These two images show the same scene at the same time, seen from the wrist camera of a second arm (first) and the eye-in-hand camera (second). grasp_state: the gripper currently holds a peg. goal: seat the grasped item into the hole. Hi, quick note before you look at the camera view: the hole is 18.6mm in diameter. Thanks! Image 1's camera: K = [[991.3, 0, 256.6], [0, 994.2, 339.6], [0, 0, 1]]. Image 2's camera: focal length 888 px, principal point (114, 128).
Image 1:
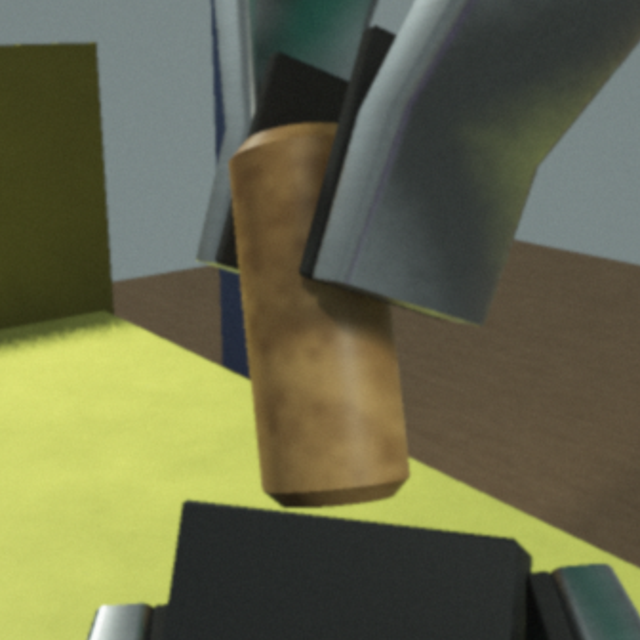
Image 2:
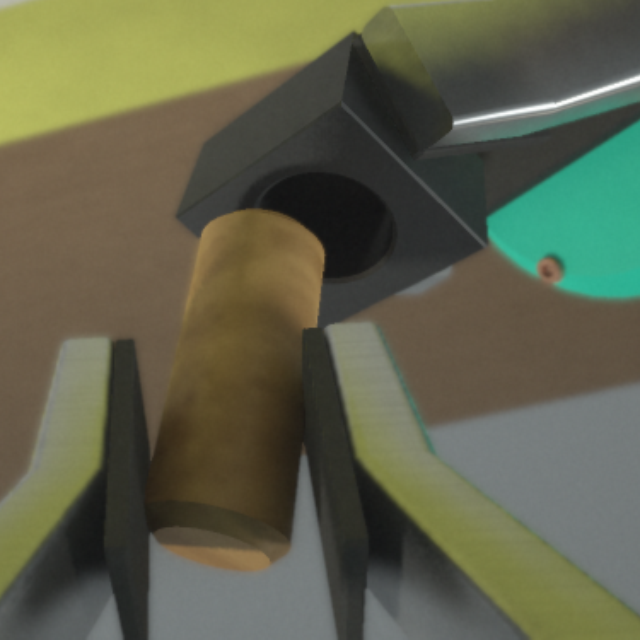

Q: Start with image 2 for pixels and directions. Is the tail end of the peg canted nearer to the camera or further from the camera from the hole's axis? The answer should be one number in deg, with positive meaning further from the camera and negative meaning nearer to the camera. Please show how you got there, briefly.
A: Tip at (263, 237)
30 mm back along its center line: (228, 446)
If it were straight, that would be at (220, 406)
The difference has a component of 44.6 px further from the camera
At about 5.58 px/mm, that's 44.6 / 5.58 = 8.0 mm
Its tail end leans asin(8.0 / 30) = 15° that way, so its tip points nearer to the camera
Answer: 15

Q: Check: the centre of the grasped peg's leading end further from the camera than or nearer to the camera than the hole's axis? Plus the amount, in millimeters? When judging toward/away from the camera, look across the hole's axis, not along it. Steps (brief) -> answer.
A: Image 2: tip at (263, 237), hole at (322, 229)
Image 1: tip at (337, 500), hole at (375, 529)
Let g be the gap along the axis, d the offset away from image 2's camera, and s the offset to the right in image 2
s ≈ -7.5 mm
In image 2 it looks 2.5 mm out along the axis: 0.63 g + 0.77 d + 0.04 s = 2.5
In image 1 it looks 2.6 mm out along the axis: 1.0 g + 0.02 d + 0.04 s = 2.6
Solving: g = 2.9 mm, d = 1.3 mm
Answer: 1.3 mm further
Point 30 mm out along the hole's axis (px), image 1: (403, 259)
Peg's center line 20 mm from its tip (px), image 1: (318, 324)
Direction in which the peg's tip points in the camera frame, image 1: [0.10, 0.99, -0.07]
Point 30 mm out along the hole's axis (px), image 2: (293, 397)
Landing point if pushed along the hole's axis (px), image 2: (266, 224)
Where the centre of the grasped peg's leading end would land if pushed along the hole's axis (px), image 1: (334, 526)

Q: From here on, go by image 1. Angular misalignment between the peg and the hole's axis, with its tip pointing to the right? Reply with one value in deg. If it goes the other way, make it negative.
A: 13

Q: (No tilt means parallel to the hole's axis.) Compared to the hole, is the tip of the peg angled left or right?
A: Right.
